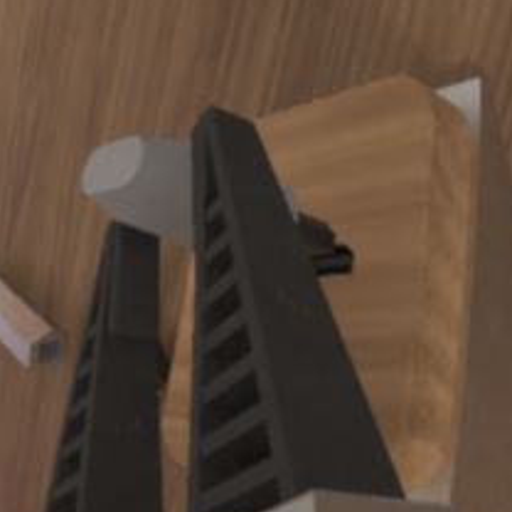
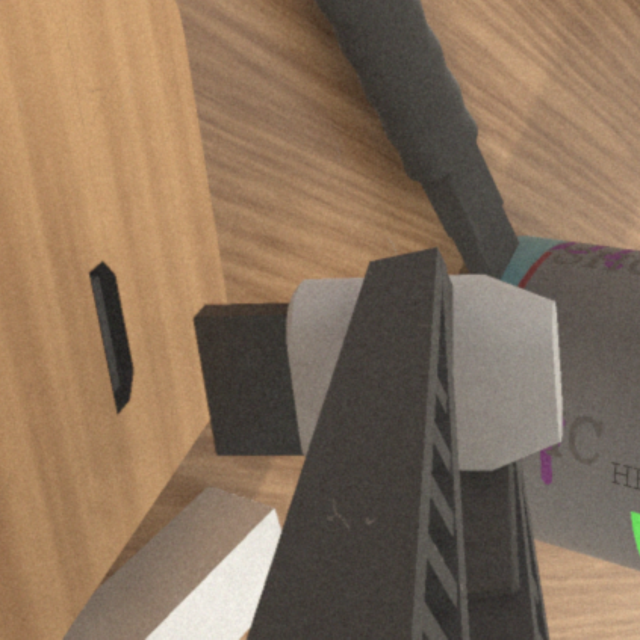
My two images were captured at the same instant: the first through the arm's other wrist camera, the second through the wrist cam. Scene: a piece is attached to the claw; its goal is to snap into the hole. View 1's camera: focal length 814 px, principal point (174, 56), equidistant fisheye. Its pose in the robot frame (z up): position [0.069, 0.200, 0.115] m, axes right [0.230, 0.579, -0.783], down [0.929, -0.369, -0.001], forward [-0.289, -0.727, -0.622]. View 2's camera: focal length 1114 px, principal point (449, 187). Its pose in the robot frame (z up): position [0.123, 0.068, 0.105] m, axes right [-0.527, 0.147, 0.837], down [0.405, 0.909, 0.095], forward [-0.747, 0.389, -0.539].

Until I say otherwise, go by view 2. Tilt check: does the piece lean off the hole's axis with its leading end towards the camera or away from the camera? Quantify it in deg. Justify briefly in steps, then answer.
If it were straight, the piece would be seen about 69° from end-on
It's seen about 69° from end-on
Its tail end leans 69 - 69 = 0°
So: 0 degrees
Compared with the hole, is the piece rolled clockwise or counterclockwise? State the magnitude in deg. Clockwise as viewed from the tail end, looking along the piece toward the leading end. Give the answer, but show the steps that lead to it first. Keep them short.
Across its leading end, its midline runs from (200, 306) to (222, 443)
Matched to the hole, that would run from (200, 306) to (223, 443)
So it's rolled about 1° clockwise
So: 1 degree clockwise
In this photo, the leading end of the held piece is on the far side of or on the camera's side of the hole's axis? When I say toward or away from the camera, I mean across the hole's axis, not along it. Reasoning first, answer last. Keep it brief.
View 2: leading end at (211, 376), hole at (114, 334)
View 1: leading end at (299, 242), hole at (318, 261)
Let g be the gap along the axis, d the offset away from view 2's camera, and s the offset downward in view 2
s ≈ 4.0 mm
In view 2 it looks 8.6 mm out along the axis: 0.9 g + 0.44 d - 0.01 s = 8.6
In view 1 it looks -1.6 mm across the axis (down is positive): -0.99 d + 0.12 s = -1.6
Solving: g = 8.6 mm, d = 2.1 mm
So: Far side
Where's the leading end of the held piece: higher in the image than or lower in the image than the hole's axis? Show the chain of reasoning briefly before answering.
Leading end at (211, 376), hole at (114, 334)
Gap along the axis ≈ 8.7 mm
Pushed straight in, it lands at (123, 377)
Its miss has a component of 43.5 px down in the image
Scale that way ≈ 10.9 px/mm
Offset = 43.5 / 10.9 = 4.0 mm
So: Lower
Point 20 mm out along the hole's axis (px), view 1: (217, 223)
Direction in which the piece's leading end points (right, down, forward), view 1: [0.78, 0.41, 0.48]
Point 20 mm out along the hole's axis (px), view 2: (325, 330)
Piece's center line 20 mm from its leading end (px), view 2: (425, 373)
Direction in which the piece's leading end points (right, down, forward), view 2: [-0.99, 0.04, 0.16]
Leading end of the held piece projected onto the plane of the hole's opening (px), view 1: (340, 258)
